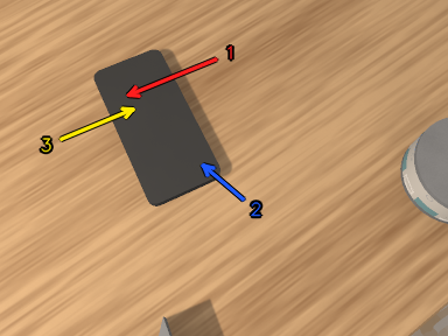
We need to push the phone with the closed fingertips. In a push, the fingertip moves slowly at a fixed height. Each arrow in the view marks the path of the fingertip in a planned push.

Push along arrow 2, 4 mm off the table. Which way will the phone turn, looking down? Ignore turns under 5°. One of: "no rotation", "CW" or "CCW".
no rotation
